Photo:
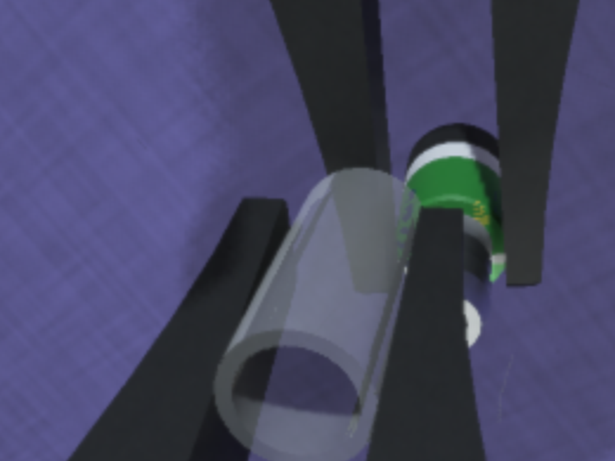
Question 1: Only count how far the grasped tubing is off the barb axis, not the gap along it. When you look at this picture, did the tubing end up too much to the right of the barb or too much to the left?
left
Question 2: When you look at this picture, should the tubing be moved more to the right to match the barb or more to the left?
right
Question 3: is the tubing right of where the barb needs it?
no
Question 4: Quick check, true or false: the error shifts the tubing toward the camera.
True
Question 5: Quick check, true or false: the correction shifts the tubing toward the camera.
False
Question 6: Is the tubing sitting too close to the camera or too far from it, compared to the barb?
Too close
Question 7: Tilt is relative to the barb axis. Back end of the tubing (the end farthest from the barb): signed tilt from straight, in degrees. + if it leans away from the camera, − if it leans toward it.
-2°
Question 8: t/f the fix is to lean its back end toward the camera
false
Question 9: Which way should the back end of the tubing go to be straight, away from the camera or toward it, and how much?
Away from the camera, 2 degrees.
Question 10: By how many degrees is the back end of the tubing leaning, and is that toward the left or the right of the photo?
4°, toward the left.
